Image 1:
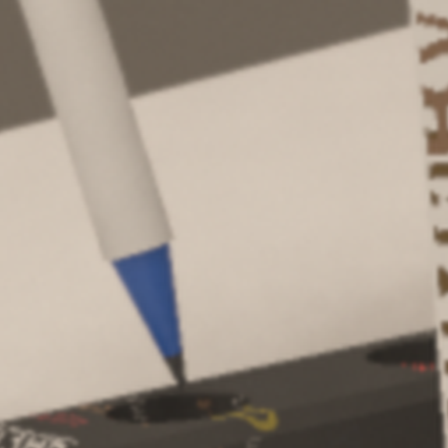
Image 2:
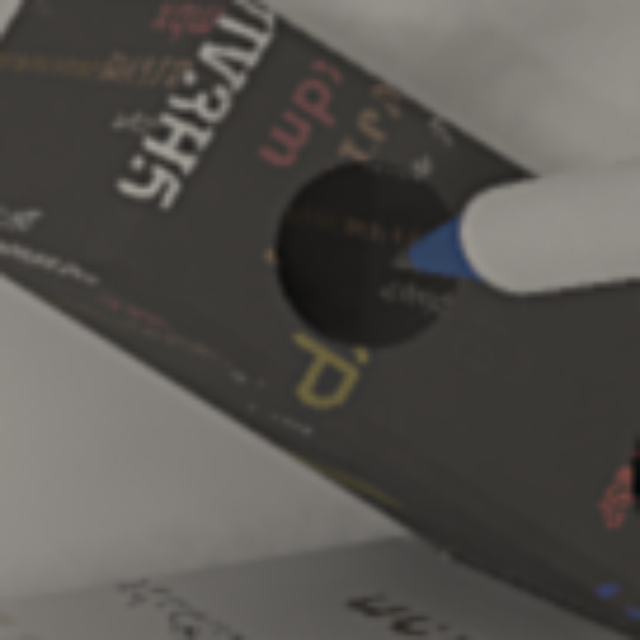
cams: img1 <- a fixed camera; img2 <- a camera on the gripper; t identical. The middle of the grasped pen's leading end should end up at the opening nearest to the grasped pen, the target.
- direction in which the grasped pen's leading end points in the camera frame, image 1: [0.31, 0.95, 0.05]
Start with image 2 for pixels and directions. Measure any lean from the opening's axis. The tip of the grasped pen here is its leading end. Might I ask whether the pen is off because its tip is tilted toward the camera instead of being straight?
No
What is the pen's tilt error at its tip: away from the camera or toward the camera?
The tip is off by 3° away from the camera.
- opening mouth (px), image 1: (177, 407)
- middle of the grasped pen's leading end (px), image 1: (183, 388)
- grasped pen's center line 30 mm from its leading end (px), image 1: (90, 99)
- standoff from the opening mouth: 1.6 mm
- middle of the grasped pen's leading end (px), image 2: (396, 261)
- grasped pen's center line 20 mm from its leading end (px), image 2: (566, 230)
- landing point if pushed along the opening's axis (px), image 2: (384, 258)
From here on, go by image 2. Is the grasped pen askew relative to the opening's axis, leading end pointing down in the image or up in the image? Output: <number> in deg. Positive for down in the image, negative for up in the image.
13
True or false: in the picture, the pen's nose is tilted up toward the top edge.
False
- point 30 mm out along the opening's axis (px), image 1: (149, 105)
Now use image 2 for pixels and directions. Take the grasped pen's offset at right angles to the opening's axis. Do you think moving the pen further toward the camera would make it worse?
No
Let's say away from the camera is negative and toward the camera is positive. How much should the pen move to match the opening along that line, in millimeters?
+1.3 mm
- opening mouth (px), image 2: (367, 255)
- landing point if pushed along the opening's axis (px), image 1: (185, 404)
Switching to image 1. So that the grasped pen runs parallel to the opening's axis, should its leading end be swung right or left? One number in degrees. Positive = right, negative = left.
-12
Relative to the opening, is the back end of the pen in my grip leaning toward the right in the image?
No
